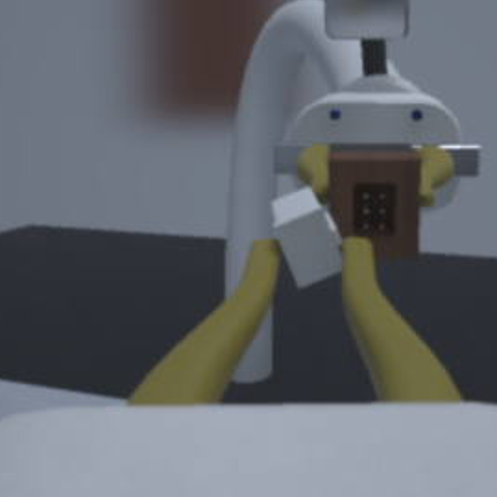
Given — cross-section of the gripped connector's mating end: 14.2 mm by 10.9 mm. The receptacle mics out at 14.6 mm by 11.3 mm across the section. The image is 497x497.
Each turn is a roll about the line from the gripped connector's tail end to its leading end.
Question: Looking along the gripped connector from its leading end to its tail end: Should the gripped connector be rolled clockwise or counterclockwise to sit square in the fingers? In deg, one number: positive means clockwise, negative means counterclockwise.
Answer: -20
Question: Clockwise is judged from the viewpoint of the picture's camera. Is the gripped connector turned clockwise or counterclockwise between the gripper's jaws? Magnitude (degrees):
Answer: counterclockwise, 20 deg
